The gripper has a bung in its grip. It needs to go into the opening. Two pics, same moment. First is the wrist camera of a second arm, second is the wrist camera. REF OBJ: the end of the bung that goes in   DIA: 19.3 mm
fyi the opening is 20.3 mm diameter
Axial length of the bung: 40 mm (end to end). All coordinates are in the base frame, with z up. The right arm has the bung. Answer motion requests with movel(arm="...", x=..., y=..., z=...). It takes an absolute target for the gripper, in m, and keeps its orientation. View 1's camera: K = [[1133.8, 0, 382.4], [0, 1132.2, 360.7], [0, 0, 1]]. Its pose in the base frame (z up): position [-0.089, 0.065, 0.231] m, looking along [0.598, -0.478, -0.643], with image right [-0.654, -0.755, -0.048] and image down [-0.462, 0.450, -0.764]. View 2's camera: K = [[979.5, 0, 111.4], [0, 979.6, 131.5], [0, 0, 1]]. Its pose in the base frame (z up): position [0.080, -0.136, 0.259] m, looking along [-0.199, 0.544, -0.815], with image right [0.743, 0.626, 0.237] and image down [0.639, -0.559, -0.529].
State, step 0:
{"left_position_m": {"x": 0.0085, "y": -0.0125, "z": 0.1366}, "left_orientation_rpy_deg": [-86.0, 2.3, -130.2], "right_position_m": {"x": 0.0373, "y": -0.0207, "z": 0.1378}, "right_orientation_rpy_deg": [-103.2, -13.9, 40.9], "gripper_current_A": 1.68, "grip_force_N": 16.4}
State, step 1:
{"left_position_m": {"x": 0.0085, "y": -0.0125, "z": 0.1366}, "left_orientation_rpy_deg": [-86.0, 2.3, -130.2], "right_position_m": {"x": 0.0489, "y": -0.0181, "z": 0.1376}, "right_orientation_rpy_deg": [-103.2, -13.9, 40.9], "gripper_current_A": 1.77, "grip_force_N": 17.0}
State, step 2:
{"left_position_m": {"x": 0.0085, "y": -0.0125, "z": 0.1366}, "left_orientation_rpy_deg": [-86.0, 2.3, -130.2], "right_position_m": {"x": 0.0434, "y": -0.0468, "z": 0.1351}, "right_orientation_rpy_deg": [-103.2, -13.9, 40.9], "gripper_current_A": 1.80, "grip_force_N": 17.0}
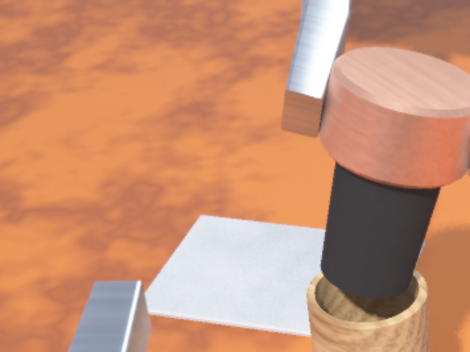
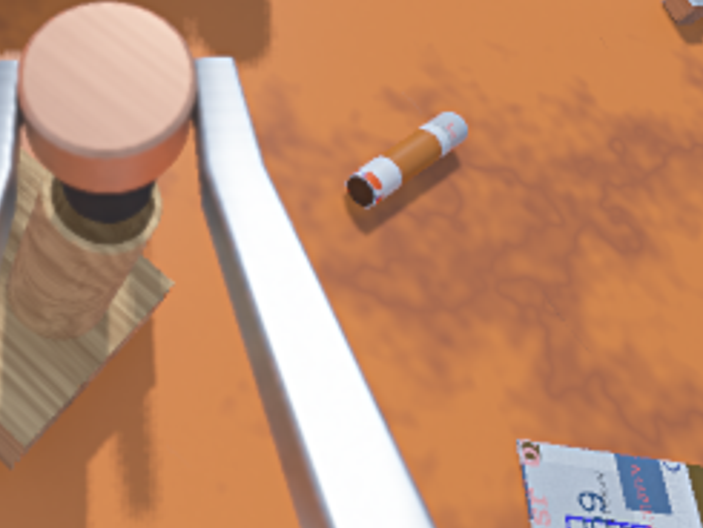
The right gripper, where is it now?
{"x": 0.0434, "y": -0.0468, "z": 0.1351}
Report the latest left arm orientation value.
[-86.0, 2.3, -130.2]
